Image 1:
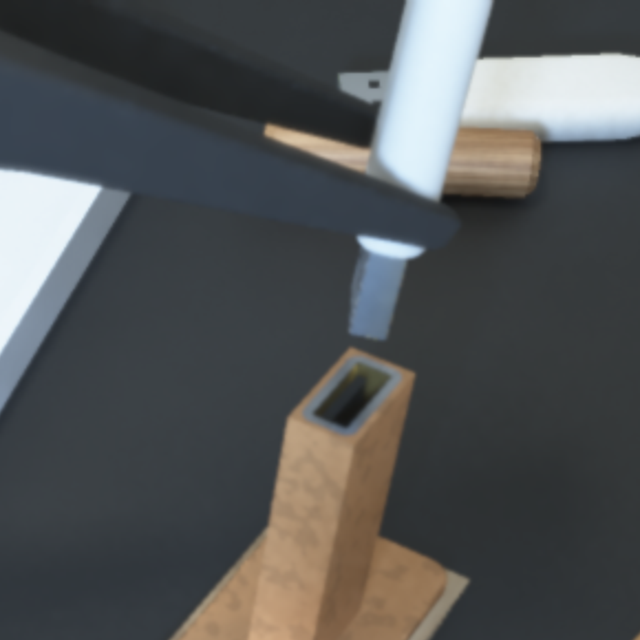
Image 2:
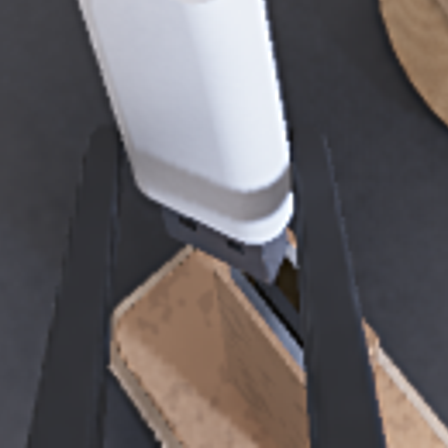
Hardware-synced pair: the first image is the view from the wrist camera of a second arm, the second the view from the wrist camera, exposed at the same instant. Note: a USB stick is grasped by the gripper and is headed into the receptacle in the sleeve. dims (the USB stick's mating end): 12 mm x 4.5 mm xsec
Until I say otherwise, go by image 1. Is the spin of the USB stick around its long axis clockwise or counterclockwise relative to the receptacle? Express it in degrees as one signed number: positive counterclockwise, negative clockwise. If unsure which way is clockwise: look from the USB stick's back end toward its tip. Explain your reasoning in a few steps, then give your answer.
Across its tip, its midline runs from [350, 308] to [388, 314]
Matched to the receptacle, that would run from [352, 304] to [386, 318]
So it's rolled about 24° counterclockwise
=> 24
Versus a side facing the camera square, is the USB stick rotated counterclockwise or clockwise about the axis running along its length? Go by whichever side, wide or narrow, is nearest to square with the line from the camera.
Counterclockwise
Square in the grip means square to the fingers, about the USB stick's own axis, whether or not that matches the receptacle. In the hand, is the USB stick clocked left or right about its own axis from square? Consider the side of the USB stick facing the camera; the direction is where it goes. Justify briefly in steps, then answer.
Across its tip, its midline runs from [350, 308] to [388, 314]
Square in the fingers, that would run from [352, 313] to [386, 310]
So it's rolled about 28° left
=> Left
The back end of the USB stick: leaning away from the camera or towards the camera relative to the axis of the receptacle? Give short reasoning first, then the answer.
If it were straight, the USB stick would be seen about 53° from end-on
It's seen about 59° from end-on
Its back end leans 59 - 53 = 6° away from the camera, so its tip points towards the camera
=> Away
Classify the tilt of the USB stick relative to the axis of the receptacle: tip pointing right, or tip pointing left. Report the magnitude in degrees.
Left, 2°
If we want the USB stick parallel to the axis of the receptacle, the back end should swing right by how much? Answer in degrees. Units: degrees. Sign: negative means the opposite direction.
-2
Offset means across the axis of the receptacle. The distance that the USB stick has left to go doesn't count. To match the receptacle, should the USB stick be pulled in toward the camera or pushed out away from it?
Pulled in
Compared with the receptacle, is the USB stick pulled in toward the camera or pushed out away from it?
Pushed out
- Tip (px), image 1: [369, 311]
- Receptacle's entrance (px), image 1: [352, 395]
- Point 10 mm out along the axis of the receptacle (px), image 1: [366, 328]
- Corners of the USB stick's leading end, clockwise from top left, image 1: [352, 282], [389, 289], [386, 341], [348, 335]
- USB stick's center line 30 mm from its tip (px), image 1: [428, 80]
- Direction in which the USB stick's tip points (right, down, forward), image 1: [-0.07, 0.75, 0.66]
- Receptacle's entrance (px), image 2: [294, 302]
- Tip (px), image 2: [228, 239]
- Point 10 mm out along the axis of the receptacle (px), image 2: [293, 268]
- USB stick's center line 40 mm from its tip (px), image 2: [175, 27]
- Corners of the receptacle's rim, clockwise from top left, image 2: [238, 269], [272, 238], [351, 336], [317, 369]
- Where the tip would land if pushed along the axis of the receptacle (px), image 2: [230, 263]
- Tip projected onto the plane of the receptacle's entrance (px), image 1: [359, 356]
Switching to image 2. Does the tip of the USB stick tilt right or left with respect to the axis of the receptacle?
Right
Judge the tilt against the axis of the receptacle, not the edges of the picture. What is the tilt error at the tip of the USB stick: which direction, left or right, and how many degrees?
Right, 4°
